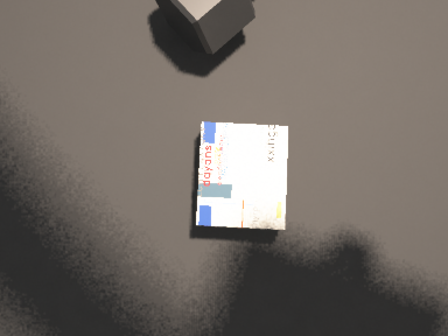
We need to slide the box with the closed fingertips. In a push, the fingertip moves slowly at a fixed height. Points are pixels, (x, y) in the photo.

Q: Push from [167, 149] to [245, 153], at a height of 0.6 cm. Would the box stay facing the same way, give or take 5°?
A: No
